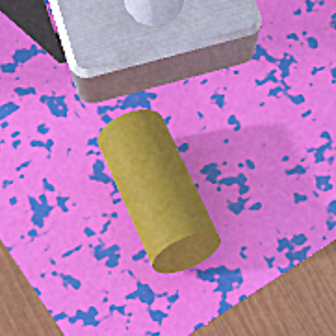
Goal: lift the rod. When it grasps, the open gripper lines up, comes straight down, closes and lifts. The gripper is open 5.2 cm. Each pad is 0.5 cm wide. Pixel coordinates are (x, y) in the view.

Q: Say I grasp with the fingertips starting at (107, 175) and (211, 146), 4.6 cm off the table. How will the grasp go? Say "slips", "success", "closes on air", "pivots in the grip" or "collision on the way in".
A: closes on air
